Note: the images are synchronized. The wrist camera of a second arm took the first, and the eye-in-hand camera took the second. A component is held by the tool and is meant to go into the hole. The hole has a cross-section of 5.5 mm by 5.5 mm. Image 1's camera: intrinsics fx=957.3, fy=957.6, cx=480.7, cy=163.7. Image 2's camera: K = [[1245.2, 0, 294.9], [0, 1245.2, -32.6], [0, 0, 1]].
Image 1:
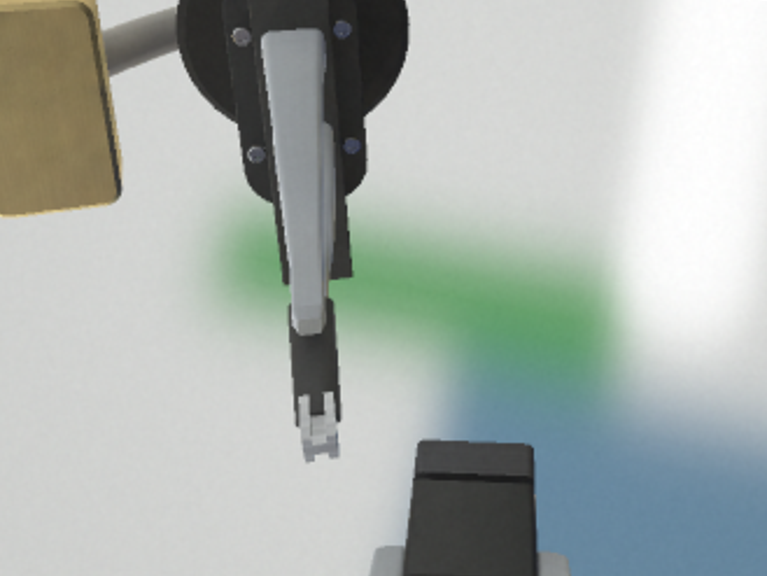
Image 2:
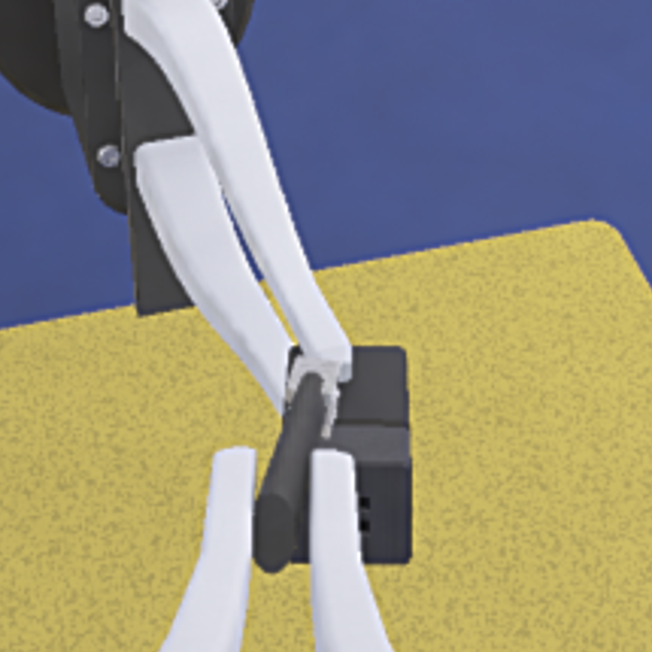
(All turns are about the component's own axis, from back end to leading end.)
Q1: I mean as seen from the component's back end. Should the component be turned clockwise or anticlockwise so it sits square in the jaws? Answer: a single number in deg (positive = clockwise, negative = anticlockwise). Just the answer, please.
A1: -1
